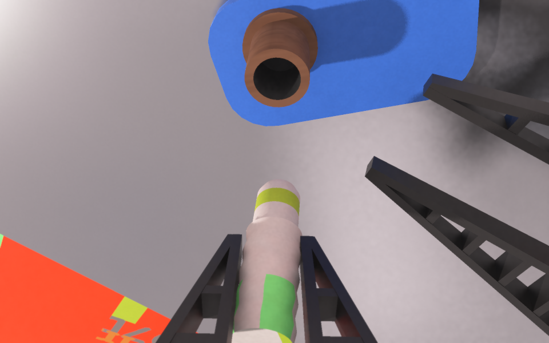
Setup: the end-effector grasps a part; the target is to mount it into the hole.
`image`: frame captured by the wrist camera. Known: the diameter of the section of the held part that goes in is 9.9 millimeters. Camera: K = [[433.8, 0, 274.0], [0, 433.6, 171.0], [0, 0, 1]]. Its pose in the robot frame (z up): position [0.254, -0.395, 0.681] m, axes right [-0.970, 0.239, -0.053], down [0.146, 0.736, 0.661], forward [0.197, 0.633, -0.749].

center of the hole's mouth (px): x=277, y=79
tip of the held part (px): x=279, y=191
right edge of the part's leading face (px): x=296, y=193
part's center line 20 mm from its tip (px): x=270, y=261
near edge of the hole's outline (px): x=278, y=57
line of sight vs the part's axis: 45°
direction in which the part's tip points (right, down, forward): [0.09, -0.67, 0.73]
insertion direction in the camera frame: [0.05, -0.66, 0.75]
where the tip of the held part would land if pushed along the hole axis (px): x=281, y=162

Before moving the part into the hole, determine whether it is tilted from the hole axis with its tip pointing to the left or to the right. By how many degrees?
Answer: 2° right

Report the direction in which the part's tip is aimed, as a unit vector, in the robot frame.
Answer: [-0.04, -0.01, -1.00]

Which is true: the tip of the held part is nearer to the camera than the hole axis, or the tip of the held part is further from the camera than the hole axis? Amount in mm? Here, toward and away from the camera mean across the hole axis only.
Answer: 23.4 mm further

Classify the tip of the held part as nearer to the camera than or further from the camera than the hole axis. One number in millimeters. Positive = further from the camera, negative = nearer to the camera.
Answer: 23.4

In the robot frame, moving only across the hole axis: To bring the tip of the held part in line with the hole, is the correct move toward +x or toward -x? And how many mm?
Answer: 4.5 mm -x

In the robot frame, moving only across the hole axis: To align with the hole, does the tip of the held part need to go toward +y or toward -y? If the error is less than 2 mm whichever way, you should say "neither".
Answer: -y

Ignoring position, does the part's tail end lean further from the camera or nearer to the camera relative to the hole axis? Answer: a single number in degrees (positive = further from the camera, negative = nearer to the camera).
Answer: 1

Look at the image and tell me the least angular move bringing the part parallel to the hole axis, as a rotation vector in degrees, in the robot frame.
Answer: [0, -3, 0]

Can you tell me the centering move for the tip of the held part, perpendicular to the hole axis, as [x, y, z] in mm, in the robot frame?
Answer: [-4.5, -23.1, 0.0]
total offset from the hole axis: 23.5 mm
